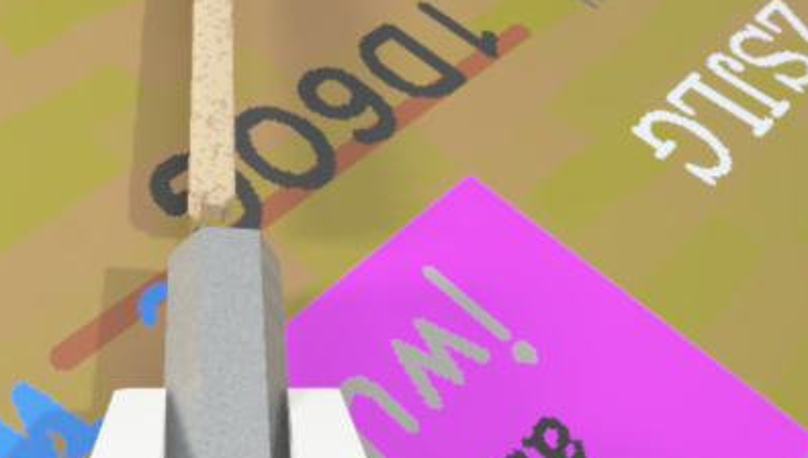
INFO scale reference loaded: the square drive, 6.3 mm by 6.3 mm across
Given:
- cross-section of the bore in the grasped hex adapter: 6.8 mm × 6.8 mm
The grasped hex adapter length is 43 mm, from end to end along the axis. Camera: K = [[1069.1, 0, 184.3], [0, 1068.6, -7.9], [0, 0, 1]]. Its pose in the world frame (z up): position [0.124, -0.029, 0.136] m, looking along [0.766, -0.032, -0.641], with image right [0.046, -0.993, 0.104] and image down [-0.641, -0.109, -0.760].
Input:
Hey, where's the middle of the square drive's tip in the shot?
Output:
(211, 211)
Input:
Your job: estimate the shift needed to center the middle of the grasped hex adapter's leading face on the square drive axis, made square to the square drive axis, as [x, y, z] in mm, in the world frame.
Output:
[0.0, 1.7, -1.7]
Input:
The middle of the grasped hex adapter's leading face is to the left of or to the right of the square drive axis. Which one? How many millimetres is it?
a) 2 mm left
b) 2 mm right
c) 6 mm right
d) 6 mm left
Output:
b
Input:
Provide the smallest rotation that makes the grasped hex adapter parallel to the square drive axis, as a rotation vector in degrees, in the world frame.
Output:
[0, -1, 0]
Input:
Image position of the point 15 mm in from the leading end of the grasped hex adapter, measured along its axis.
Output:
(226, 353)
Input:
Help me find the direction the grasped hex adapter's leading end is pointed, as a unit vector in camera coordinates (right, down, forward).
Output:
[0.02, -0.63, 0.78]
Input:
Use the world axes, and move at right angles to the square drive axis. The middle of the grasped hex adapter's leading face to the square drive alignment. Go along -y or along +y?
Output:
+y
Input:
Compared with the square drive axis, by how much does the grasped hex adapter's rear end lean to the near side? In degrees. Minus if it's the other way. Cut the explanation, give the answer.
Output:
1
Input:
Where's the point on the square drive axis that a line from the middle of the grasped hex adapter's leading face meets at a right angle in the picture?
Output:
(211, 263)
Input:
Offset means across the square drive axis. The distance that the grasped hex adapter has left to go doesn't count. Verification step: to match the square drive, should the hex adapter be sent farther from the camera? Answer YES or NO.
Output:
YES
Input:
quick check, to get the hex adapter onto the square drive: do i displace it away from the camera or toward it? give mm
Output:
away from the camera, 1 mm
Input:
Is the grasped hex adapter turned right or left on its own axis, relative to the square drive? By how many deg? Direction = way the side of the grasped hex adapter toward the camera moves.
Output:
31° left
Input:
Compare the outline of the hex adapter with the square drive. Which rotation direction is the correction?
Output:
Clockwise
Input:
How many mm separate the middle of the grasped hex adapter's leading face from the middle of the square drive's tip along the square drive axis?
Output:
9 mm
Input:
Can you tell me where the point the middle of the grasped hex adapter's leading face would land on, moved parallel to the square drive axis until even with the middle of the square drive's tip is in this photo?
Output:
(224, 205)
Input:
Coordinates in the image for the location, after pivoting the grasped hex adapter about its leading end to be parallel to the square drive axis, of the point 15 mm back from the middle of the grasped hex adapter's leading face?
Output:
(225, 354)
